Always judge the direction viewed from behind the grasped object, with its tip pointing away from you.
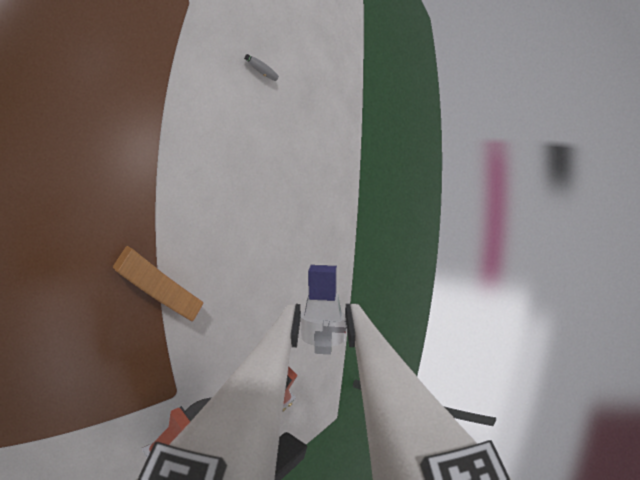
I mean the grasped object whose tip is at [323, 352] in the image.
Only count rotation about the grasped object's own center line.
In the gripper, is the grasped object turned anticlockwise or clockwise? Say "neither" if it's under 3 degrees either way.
clockwise
